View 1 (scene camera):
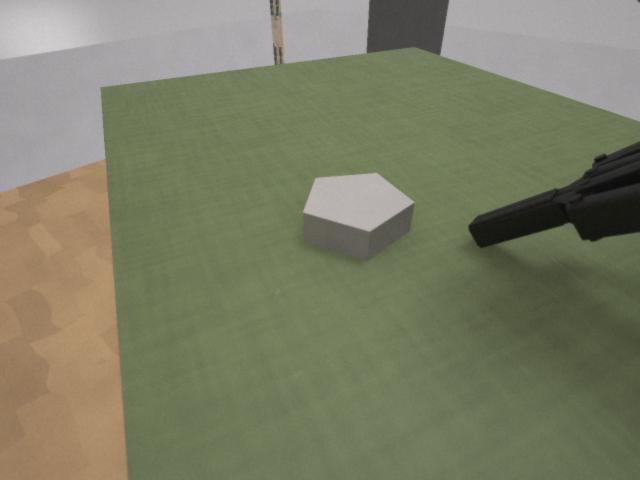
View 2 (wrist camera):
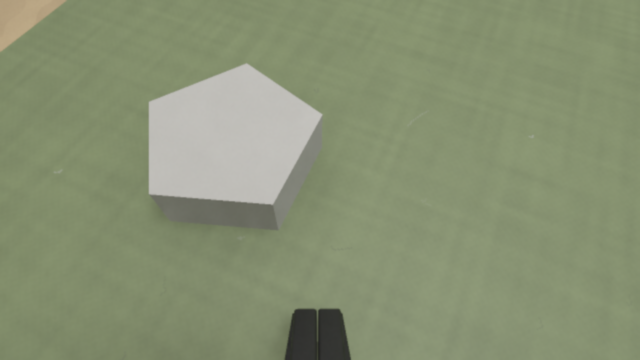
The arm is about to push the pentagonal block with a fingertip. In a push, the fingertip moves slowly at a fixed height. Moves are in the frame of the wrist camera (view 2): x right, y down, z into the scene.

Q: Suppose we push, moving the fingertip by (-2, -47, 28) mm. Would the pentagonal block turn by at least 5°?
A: Yes

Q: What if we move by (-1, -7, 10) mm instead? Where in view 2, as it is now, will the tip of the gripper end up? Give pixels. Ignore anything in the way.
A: (314, 291)
